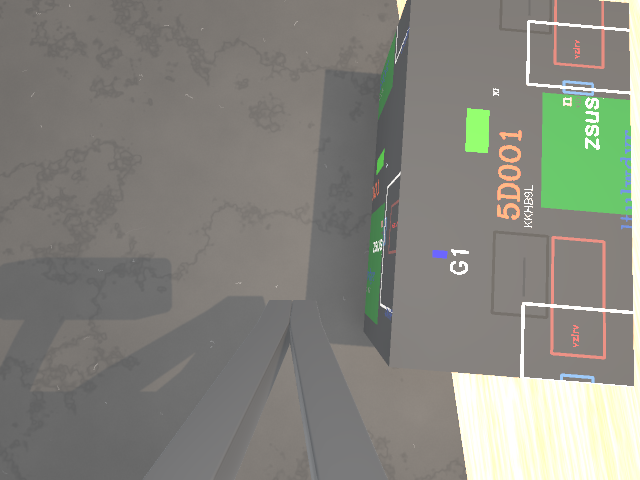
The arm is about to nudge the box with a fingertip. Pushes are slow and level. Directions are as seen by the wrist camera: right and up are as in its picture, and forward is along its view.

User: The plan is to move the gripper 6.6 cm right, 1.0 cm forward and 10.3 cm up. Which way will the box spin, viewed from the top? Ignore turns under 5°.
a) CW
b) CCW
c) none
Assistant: a
